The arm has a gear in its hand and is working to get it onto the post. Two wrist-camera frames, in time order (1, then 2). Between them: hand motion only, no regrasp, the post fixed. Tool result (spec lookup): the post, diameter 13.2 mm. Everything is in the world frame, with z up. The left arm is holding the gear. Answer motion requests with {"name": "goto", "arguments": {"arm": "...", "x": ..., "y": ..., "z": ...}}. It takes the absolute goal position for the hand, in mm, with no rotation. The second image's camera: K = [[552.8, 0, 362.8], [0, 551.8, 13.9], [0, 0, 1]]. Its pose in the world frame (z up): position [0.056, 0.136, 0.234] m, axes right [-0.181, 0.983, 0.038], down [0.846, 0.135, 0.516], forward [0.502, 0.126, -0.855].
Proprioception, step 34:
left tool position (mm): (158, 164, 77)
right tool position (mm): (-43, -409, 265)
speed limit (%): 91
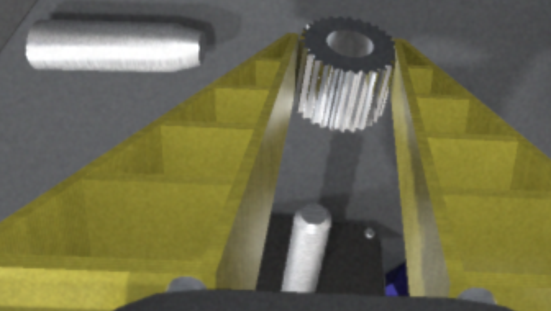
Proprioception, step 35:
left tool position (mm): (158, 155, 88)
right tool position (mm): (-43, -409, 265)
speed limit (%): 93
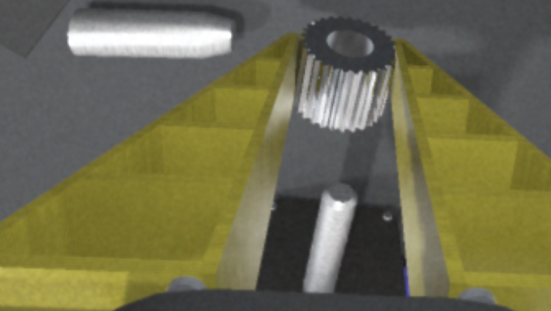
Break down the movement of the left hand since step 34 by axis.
(0, -9, 11)
